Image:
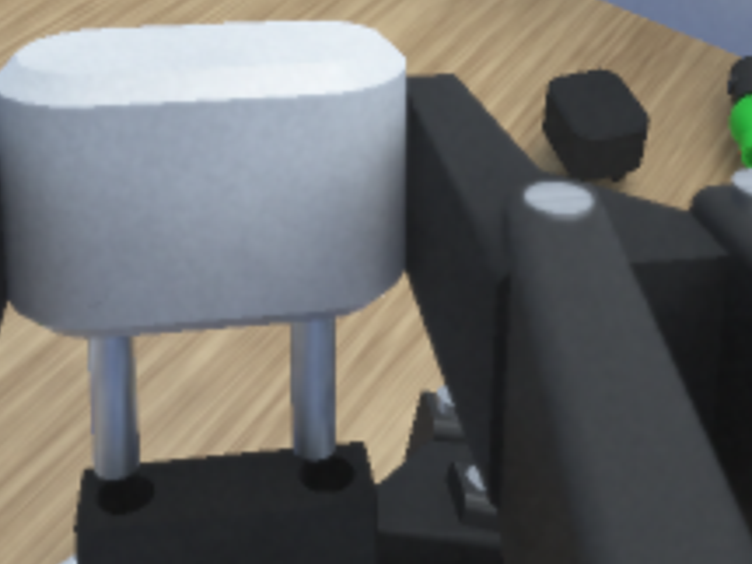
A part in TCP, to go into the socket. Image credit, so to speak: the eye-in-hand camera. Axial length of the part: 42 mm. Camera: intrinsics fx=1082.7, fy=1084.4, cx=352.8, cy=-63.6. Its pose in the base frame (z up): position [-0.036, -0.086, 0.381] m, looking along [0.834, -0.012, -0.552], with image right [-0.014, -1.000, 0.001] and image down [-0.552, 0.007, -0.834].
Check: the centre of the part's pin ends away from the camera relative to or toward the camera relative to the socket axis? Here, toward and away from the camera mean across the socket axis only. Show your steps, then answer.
Tip at [217, 459], socket at [227, 483]
Gap along the axis ≈ 0.6 mm
Pushed straight in, it lands at [217, 465]
Its miss has a component of 19.5 px away from the camera
Scale that way ≈ 6.94 px/mm
Offset = 19.5 / 6.94 = 2.8 mm
Answer: away

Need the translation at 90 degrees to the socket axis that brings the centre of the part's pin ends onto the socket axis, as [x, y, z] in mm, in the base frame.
[-2.5, -1.3, 1.0]

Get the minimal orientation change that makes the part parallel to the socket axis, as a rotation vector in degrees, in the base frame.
[0, 0, 0]

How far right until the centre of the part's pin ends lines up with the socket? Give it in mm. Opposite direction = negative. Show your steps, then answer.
Tip at [217, 459], socket at [227, 483]
Gap along the axis ≈ 0.6 mm
Pushed straight in, it lands at [217, 465]
Its miss has a component of 9.8 px left
Scale that way ≈ 10.53 px/mm
Offset = 9.8 / 10.53 = 0.9 mm
Answer: 0.9

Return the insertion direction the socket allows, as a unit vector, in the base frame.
[-0.39, 0.00, -0.92]

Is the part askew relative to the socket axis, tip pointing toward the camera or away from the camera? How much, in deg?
0°

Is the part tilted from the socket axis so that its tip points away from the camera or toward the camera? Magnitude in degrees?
0°

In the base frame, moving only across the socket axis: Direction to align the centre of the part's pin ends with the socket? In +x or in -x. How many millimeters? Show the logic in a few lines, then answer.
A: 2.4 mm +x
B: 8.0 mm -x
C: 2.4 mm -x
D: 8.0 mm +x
Move right ≈ 0.9 mm, along [0.12, -0.99, -0.05]
Move away from the camera ≈ -2.8 mm, along [0.91, 0.13, -0.38]
x: 0.9 × 0.12 + -2.8 × 0.91 = -2.4 mm
Answer: C
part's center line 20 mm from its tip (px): [211, 268]
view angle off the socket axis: 53°
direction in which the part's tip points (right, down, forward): [0.00, 0.98, 0.19]
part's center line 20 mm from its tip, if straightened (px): [211, 268]
